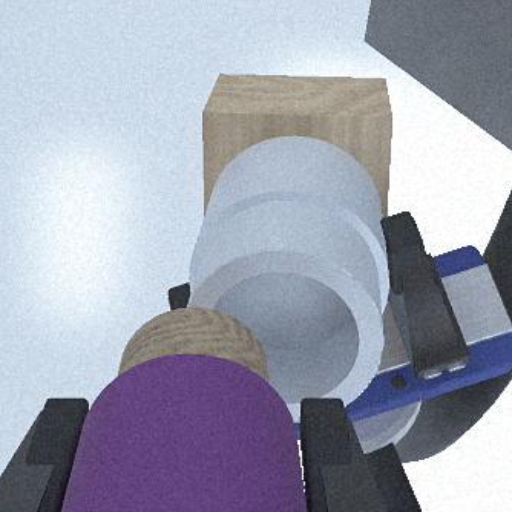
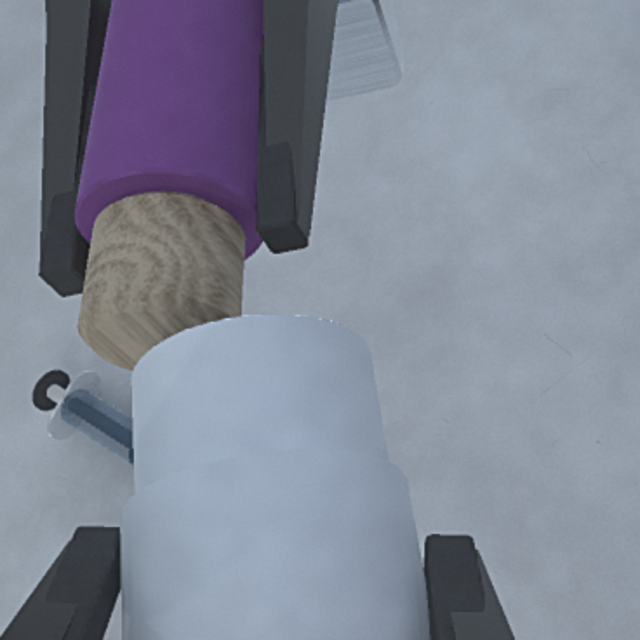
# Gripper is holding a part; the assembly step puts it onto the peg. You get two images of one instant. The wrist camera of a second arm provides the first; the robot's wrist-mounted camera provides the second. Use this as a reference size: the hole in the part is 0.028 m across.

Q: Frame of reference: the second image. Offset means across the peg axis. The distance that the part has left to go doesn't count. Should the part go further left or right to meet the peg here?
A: left

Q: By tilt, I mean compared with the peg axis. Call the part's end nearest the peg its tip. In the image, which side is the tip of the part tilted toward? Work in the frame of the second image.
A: Left

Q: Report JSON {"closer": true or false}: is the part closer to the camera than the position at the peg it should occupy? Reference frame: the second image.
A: {"closer": true}

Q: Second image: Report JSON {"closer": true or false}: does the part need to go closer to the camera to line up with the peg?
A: {"closer": false}

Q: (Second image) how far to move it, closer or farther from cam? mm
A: farther, 5.2 mm
